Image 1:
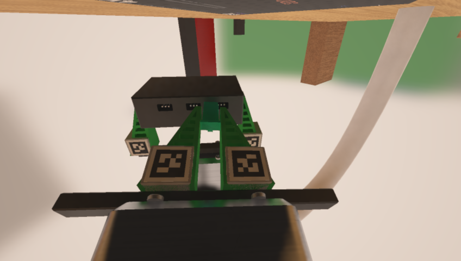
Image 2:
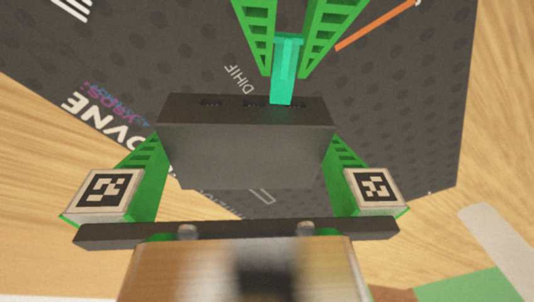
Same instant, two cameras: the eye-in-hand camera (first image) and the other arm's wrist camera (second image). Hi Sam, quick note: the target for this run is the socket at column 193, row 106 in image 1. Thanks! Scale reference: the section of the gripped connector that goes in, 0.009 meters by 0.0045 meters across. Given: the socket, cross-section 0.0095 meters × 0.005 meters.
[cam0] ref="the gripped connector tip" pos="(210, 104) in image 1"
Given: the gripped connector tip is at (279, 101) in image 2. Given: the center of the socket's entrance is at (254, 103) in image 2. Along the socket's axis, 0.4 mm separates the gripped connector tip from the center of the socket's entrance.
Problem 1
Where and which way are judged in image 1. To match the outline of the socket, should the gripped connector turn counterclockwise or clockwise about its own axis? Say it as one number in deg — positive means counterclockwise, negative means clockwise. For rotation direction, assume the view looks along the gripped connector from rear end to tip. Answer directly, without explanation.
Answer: 4
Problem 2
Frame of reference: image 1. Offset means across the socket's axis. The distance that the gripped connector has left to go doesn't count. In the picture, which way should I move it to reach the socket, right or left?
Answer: left
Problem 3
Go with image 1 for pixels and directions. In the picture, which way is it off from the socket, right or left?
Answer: right
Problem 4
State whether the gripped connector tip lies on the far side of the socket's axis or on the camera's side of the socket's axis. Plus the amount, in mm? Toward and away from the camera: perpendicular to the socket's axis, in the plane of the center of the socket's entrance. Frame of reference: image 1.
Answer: camera's side, 3.0 mm
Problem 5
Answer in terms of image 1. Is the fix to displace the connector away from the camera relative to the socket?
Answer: Yes
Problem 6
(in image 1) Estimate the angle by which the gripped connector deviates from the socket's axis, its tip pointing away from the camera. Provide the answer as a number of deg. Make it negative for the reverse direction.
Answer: 0
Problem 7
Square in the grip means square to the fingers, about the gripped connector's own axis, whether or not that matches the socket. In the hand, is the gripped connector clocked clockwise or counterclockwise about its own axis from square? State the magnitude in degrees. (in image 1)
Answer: 0°
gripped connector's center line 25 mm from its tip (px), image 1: (210, 124)
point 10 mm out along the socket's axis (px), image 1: (192, 113)
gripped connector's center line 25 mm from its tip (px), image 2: (287, 40)
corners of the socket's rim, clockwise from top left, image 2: (243, 99), (264, 100), (265, 106), (242, 106)
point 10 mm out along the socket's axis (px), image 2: (254, 81)
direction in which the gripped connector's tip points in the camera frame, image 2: [-0.06, 0.68, 0.73]
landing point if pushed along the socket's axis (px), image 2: (279, 102)
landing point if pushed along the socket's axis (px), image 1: (210, 104)
